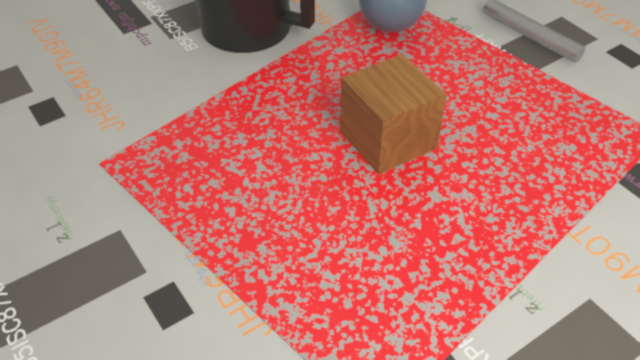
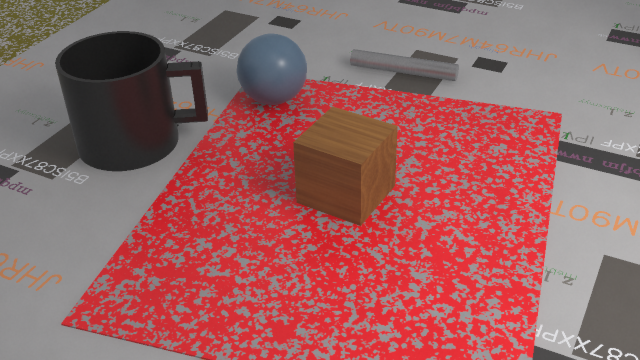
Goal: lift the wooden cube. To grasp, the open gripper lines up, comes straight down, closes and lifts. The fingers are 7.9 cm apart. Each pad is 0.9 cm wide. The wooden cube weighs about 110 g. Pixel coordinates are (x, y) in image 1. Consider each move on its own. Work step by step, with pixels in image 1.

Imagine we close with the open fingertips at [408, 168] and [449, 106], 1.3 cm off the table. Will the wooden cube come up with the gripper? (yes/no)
Way in: clear.
The fingers overlap it by 4.4 cm from their tips.
They meet a corner or a slope.
That's too steep for friction to hold.
Answer: no

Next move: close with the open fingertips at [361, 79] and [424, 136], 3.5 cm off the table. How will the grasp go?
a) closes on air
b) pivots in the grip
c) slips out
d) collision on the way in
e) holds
Way in: clear.
The fingers overlap it by 2.1 cm from their tips.
Width at the pads: 5.6 cm
Once gripped, the pads press on it head-on.
Weight: about 110 g
Center of mass: [390, 113], 0.1 cm horizontally from the middle of where it's gripped
The pads can hold that.
Answer: e

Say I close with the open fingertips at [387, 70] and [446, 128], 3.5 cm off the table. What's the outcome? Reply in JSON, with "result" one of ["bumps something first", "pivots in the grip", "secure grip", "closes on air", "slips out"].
Way in: clear.
The fingers overlap it by 2.1 cm from their tips.
Width at the pads: 5.5 cm
Once gripped, the pads press on it head-on.
Weight: about 110 g
Center of mass: [390, 113], 2.2 cm horizontally from the middle of where it's gripped
The pads can hold that.
Answer: {"result": "secure grip"}

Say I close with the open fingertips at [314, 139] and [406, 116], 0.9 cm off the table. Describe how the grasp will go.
Way in: a finger hits the wooden cube at [409, 68].
Answer: A finger hits the wooden cube on the way in.

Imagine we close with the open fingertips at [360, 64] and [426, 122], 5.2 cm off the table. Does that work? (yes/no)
Way in: clear.
The fingers overlap it by 0.4 cm from their tips.
Width at the pads: 5.6 cm
Once gripped, the pads press on it head-on.
Weight: about 110 g
Center of mass: [390, 113], 0.3 cm horizontally from the middle of where it's gripped
The pads can hold that.
Answer: yes

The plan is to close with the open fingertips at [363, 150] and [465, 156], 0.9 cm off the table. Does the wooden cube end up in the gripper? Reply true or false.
Way in: a finger hits the wooden cube at [366, 100].
Answer: false
